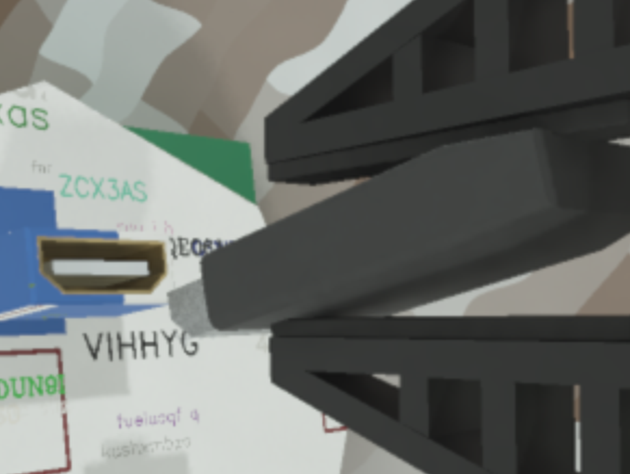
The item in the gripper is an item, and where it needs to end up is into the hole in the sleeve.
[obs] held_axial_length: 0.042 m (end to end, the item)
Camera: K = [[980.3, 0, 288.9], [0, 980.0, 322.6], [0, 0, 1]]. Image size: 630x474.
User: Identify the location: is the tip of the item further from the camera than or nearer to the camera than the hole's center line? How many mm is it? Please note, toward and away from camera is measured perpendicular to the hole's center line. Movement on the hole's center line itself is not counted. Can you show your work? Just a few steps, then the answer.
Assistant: Tip at (225, 314), hole at (106, 266)
Gap along the axis ≈ 8.4 mm
Pushed straight in, it lands at (175, 324)
Its miss has a component of 52.5 px further from the camera
Scale that way ≈ 7.89 px/mm
Offset = 52.5 / 7.89 = 6.7 mm
So: Further, 6.7 mm
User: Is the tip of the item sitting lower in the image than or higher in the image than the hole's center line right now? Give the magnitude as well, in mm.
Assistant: Lower, 7.5 mm
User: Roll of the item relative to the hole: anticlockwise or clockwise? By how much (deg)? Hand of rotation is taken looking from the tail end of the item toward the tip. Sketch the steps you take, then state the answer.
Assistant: Across its tip, its midline runs from (222, 292) to (229, 336)
Matched to the hole, that would run from (222, 292) to (229, 336)
So it's rolled about 0°
So: 0°
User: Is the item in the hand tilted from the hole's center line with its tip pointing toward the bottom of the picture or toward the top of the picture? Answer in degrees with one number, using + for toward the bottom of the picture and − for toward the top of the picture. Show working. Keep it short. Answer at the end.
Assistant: Tip at (225, 314)
30 mm back along its center line: (461, 227)
If it were straight, that would be at (471, 265)
The difference has a component of 39.5 px toward the top of the picture
At about 12.82 px/mm, that's 39.5 / 12.82 = 3.1 mm
Its tail end leans asin(3.1 / 30) = 6° that way, so its tip points toward the bottom of the picture
So: 6
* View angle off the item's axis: 41°
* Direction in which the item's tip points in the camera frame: [-0.66, 0.22, 0.72]
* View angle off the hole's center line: 35°
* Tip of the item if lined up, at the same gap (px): (155, 252)
